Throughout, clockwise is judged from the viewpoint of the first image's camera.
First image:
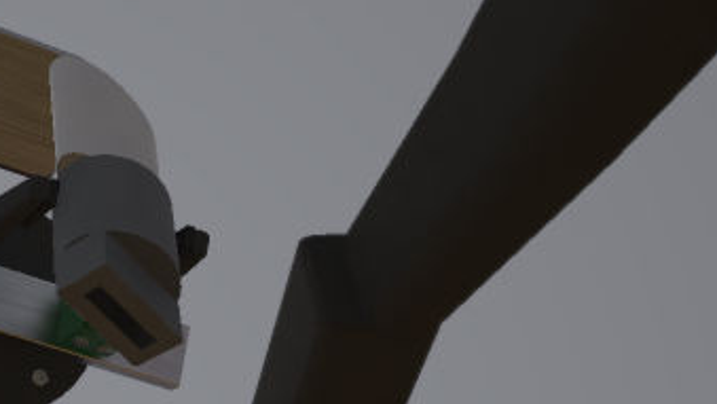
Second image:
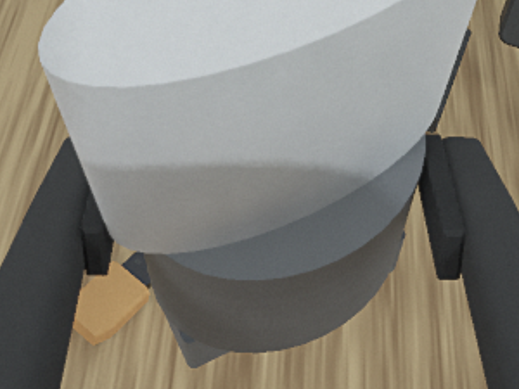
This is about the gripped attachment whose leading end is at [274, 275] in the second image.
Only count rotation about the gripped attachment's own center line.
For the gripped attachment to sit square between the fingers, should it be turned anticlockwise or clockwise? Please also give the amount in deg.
Anticlockwise, 27 degrees
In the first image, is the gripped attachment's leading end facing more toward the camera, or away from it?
Toward
